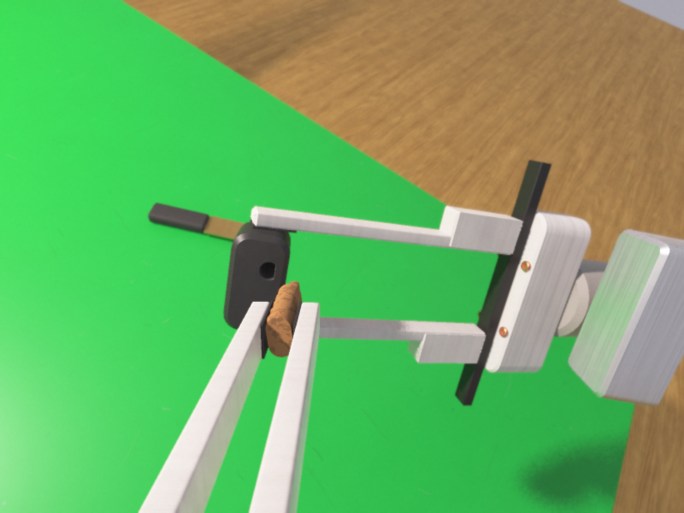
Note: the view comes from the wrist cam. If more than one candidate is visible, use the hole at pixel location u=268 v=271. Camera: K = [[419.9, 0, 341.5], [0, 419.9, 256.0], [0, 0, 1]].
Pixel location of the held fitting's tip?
(295, 288)
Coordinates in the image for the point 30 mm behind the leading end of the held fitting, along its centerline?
(283, 324)
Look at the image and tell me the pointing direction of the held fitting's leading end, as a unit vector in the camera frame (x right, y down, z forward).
[0.01, -0.28, 0.96]
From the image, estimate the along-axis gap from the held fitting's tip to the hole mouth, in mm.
3.1 mm
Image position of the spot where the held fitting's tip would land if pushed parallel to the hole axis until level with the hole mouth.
(295, 285)
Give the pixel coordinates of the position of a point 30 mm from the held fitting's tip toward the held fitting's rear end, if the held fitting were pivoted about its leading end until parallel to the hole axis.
(294, 327)
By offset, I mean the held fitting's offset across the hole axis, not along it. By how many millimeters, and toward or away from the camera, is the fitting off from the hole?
4.7 mm away from the camera.
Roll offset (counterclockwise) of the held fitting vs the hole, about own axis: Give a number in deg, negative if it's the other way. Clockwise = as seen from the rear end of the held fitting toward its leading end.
+17
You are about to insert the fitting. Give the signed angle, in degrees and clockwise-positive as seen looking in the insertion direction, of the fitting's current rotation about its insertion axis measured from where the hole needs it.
-17°
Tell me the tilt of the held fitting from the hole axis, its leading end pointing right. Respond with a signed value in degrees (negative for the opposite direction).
+6
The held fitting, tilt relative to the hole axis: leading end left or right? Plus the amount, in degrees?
Right, 6°
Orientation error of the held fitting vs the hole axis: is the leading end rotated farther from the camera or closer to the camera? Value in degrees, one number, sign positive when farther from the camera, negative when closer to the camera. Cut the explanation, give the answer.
+1
